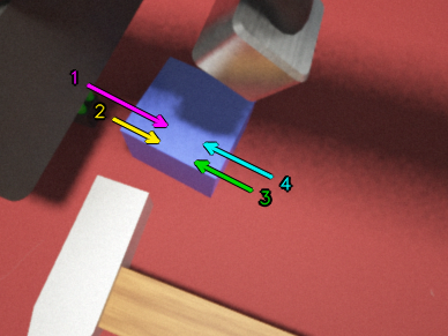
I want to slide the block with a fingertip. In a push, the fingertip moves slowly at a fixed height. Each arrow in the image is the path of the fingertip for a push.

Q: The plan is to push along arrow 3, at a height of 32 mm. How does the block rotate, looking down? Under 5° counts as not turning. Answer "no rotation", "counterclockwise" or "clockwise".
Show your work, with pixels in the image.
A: The push goes from (250, 190) to (197, 162).
In the image, it goes mostly left.
The center of mass is at (190, 128). Projected to the push's height, it's at (190, 117).
The push's line passes below the center of mass.
Pushing left, below the center of mass, turns it clockwise.
Answer: clockwise
